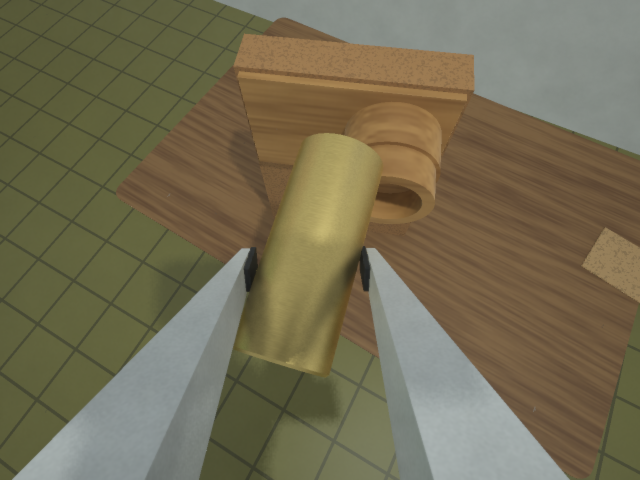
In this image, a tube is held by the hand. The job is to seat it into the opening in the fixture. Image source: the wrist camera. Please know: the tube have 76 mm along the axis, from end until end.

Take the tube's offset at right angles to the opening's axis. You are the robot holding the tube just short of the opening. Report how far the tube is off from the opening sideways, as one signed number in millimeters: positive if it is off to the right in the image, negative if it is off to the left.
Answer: -20.4 mm

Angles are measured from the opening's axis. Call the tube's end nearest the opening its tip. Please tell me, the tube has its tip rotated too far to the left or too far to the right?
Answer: Too far to the right.

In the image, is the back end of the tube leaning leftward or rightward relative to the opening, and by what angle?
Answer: Leftward, 8°

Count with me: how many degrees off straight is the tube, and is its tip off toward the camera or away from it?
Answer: 5 degrees, toward the camera.

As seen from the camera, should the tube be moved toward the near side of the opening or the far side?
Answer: far

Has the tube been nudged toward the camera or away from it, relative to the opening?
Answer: Toward it
